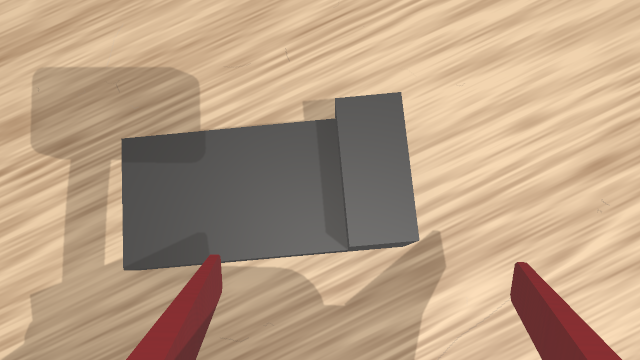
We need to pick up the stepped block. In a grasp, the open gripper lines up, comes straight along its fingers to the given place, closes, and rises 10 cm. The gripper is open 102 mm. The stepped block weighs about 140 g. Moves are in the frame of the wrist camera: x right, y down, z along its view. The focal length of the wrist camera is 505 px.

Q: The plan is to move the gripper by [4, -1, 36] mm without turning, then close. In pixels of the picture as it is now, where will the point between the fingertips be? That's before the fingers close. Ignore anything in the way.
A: [368, 257]

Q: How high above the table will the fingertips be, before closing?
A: 15 mm

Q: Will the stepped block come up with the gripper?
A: No.
